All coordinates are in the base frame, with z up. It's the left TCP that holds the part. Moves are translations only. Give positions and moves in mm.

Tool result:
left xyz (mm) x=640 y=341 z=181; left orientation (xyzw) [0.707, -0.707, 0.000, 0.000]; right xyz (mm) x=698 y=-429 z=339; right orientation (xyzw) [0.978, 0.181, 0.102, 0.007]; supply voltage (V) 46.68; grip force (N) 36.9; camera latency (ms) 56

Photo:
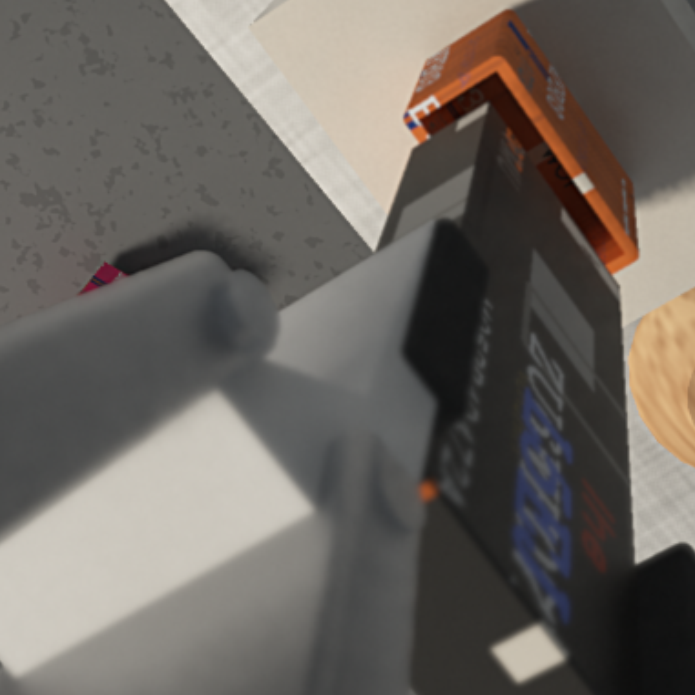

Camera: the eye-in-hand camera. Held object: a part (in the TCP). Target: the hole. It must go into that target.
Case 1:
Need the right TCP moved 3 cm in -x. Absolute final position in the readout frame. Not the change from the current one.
x=668 y=-429 z=339
